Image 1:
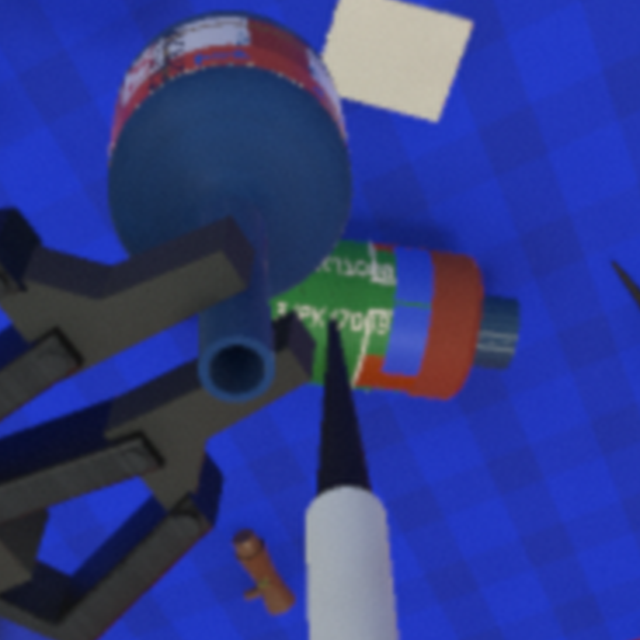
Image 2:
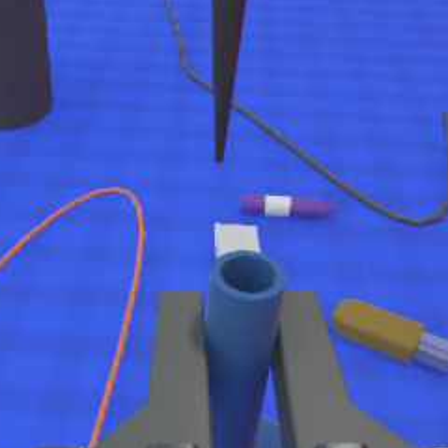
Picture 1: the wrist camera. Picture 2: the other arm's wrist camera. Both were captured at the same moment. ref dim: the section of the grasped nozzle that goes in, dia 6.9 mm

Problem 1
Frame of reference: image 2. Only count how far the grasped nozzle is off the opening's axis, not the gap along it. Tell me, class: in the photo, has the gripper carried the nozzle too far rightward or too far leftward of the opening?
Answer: It has carried it too far leftward.
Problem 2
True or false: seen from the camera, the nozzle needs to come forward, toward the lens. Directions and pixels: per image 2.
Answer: True
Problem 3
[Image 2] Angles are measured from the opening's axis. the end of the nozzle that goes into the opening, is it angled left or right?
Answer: right
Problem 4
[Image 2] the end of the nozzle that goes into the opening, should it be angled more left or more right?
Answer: left
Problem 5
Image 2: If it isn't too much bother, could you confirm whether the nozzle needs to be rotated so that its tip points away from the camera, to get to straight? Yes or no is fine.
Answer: No
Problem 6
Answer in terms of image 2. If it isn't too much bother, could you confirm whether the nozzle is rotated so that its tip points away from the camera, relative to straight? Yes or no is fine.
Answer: Yes
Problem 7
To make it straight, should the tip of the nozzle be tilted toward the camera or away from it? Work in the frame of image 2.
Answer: The tip should be tilted 2° toward the camera.
